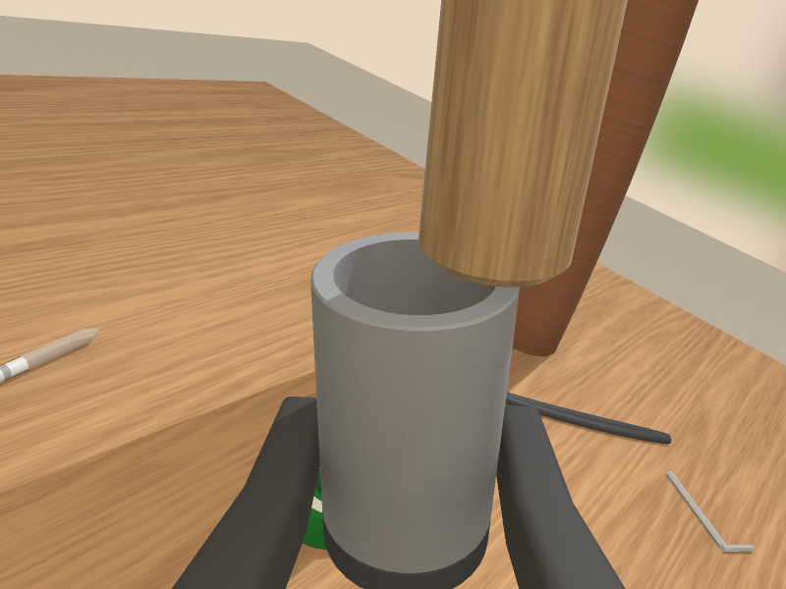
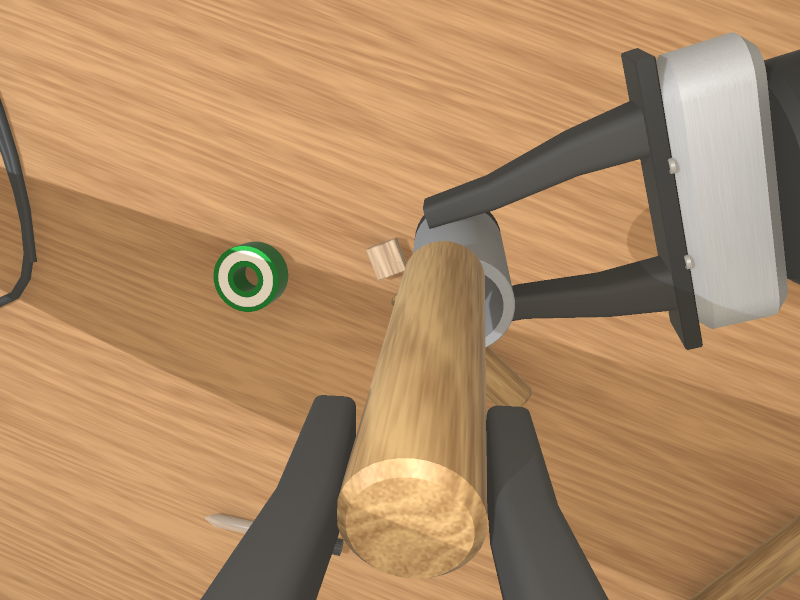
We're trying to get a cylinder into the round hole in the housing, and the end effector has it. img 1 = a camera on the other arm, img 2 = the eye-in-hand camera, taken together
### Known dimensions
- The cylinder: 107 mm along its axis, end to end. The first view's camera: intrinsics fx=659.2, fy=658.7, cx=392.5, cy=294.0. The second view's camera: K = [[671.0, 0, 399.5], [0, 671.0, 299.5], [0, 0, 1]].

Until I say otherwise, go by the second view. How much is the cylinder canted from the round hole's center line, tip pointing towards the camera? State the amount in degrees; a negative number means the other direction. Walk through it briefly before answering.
If it were straight, the cylinder would be seen about 24° from end-on
It's seen about 22° from end-on
Its tail end leans 24 - 22 = 2° nearer to the camera, so its tip points further from the camera
Final answer: -2
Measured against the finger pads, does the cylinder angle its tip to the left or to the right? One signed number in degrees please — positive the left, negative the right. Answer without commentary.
-3
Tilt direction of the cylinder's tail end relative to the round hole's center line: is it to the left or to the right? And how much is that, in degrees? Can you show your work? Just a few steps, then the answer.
Tip at (444, 277)
50 mm back along its center line: (433, 356)
If it were straight, that would be at (444, 364)
The difference has a component of 10.5 px to the left
At about 4.27 px/mm, that's 10.5 / 4.27 = 2.5 mm
Its tail end leans asin(2.5 / 50) = 3° that way, so its tip points to the right
Final answer: 3° left
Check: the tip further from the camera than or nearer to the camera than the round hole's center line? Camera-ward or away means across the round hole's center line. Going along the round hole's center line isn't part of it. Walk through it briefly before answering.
The second view: tip at (444, 277), round hole at (461, 307)
The first view: tip at (492, 258), round hole at (415, 273)
Let g be the gap along the axis, d the offset away from the second view's camera, and s the offset to the right in the second view
s ≈ -4.9 mm
In the second view it looks -9.4 mm out along the axis: 0.45 g + 0.89 d + 0.02 s = -9.4
In the first view it looks 2.8 mm out along the axis: 0.89 g + 0.12 d - 0.44 s = 2.8
Solving: g = 2.3 mm, d = -11.6 mm
Final answer: Nearer
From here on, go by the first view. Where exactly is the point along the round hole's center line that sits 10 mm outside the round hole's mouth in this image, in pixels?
(417, 215)
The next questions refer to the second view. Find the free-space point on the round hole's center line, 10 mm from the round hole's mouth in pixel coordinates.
(461, 322)
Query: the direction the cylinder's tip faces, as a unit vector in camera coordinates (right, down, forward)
[0.11, -0.40, 0.91]
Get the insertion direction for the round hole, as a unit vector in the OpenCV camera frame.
[0.06, -0.44, 0.90]
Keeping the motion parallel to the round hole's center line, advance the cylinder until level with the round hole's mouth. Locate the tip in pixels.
(444, 274)
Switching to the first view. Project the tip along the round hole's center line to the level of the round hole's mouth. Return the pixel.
(491, 271)
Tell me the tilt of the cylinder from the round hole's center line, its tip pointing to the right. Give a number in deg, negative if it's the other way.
-3
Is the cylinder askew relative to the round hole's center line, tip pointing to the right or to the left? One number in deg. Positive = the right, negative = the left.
-3
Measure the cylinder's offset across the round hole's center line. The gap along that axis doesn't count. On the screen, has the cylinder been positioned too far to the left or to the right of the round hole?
It has been positioned too far to the right.
